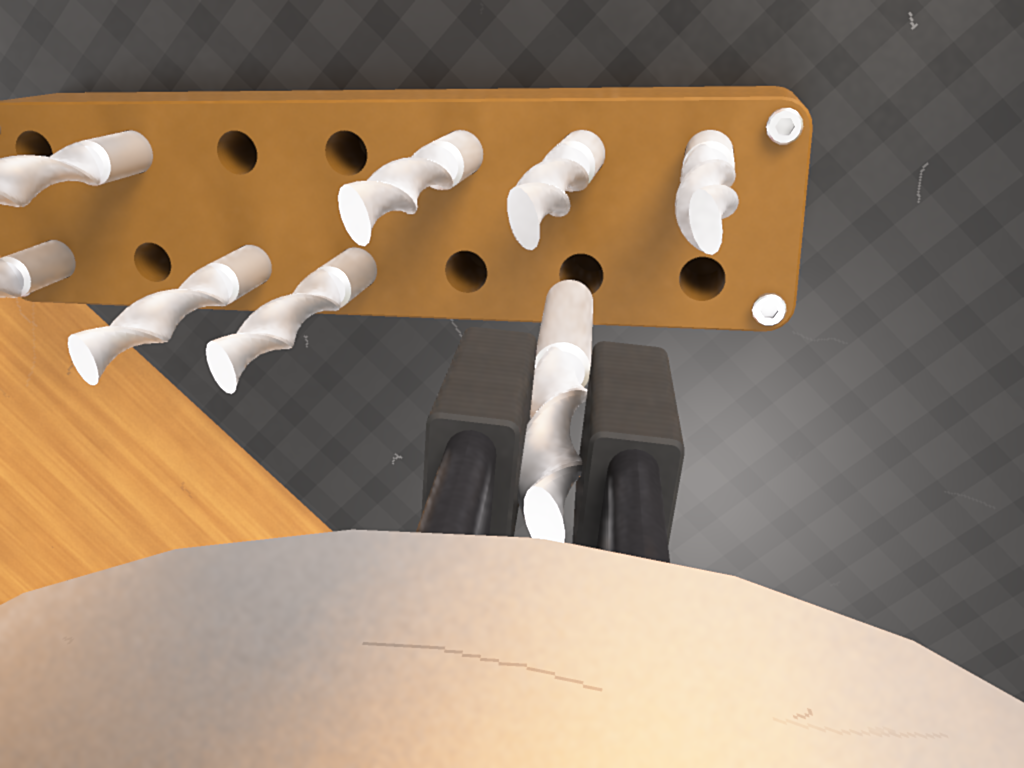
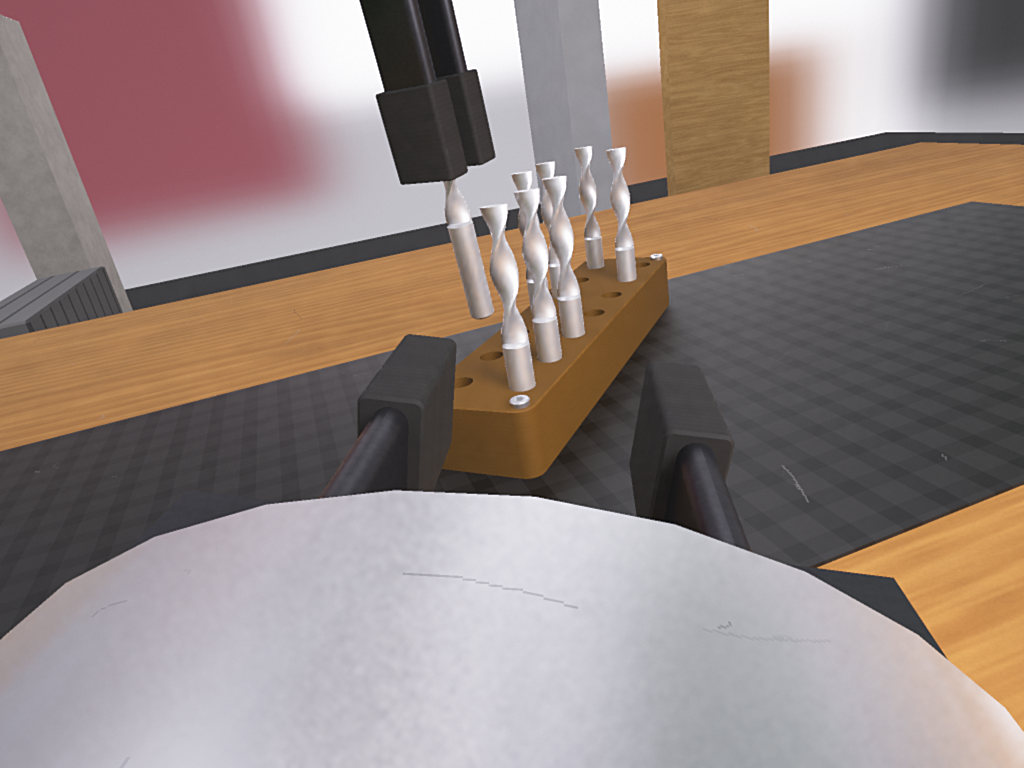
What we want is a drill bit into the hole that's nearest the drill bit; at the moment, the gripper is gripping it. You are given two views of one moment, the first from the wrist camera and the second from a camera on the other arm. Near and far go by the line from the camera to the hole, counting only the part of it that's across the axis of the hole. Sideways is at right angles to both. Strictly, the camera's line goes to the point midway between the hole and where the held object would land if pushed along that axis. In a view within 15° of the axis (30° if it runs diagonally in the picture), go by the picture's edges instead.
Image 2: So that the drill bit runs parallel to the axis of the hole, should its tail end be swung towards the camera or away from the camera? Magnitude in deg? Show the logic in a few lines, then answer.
If it were straight, the drill bit would be seen about 73° from end-on
It's seen about 68° from end-on
Its tail end leans 73 - 68 = 5° towards the camera, so its leading end points away from the camera
=> 5° away
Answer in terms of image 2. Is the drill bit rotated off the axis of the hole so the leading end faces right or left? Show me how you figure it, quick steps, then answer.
Leading end at [482, 315]
50 mm back along its center line: [451, 191]
If it were straight, that would be at [460, 187]
The difference has a component of 8.7 px left
At about 2.72 px/mm, that's 8.7 / 2.72 = 3.2 mm
Its tail end leans asin(3.2 / 50) = 4° that way, so its leading end points right
=> right
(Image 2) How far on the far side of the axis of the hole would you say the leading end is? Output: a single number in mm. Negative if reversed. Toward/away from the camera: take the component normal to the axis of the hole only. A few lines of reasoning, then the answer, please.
Image 2: leading end at [482, 315], hole at [491, 355]
Image 1: leading end at [569, 301], hole at [581, 275]
Let g be the gap along the axis, d the offset away from image 2's camera, and s the offset to the right in image 2
s ≈ -0.5 mm
In image 2 it looks 16.6 mm out along the axis: 0.94 g + 0.35 d = 16.6
In image 1 it looks 5.8 mm out along the axis: 0.29 g + 0.8 d - 0.53 s = 5.8
Solving: g = 17.4 mm, d = 0.6 mm
=> 0.6
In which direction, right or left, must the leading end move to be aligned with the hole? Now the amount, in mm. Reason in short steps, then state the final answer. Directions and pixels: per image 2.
Leading end at [482, 315], hole at [491, 355]
Gap along the axis ≈ 17.6 mm
Pushed straight in, it lands at [490, 355]
Its miss has a component of 1.3 px left
Scale that way ≈ 2.44 px/mm
Offset = 1.3 / 2.44 = 0.5 mm
=> 0.5 mm right
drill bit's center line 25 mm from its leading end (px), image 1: [564, 343]
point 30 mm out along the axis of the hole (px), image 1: [560, 317]
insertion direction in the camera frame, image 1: [0.20, -0.37, 0.91]
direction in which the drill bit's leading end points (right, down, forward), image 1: [0.09, -0.38, 0.92]
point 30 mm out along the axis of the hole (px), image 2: [478, 285]
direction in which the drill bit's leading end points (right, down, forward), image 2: [0.21, 0.86, 0.48]
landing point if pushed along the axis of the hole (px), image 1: [581, 278]
